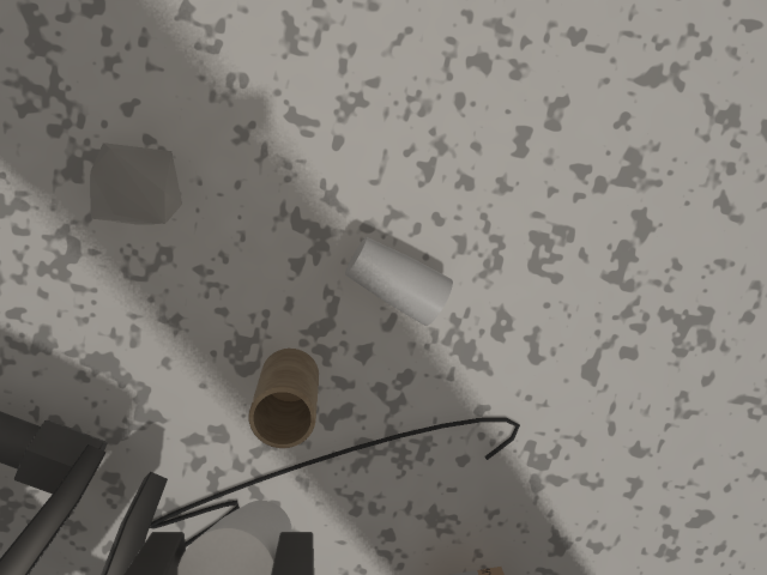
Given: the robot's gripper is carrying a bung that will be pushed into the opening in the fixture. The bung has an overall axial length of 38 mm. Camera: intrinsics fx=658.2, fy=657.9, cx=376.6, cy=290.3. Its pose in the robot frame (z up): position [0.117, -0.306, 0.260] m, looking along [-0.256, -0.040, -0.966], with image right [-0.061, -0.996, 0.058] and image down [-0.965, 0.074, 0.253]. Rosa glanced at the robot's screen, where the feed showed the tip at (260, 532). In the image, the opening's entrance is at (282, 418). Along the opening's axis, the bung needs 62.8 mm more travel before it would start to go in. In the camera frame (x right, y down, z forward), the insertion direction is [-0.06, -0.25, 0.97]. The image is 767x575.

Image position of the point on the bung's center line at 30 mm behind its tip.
(234, 568)

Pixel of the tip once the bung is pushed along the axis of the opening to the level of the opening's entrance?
(280, 426)

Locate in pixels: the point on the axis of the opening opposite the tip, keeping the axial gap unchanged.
(263, 522)

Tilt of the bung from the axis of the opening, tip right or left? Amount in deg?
Right, 8.1°

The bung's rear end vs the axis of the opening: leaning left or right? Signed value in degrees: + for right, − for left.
-8.1

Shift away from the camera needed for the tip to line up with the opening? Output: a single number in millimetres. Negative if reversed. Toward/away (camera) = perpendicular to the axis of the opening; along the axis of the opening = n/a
-3.2

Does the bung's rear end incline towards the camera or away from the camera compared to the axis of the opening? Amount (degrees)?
Towards, 19.2°

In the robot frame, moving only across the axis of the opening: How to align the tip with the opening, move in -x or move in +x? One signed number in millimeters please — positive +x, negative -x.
+3.1

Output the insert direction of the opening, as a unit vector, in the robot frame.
[0.00, 0.00, -1.00]

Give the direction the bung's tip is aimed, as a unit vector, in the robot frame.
[-0.35, -0.05, -0.94]
